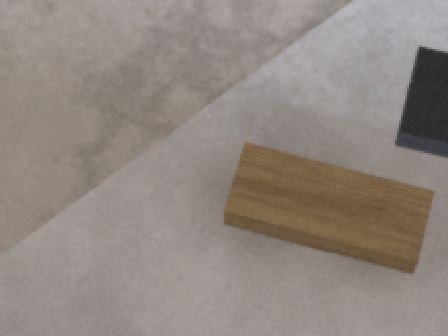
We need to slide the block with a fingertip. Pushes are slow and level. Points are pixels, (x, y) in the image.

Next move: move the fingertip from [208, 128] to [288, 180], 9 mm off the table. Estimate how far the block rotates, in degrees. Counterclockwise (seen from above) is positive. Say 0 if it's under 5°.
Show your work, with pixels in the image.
In the image, it goes mostly right.
The center of mass is at [327, 207].
The push's line passes through the center of mass.
Pushing right, through the center of mass, slides it with almost no turn.
Answer: 0
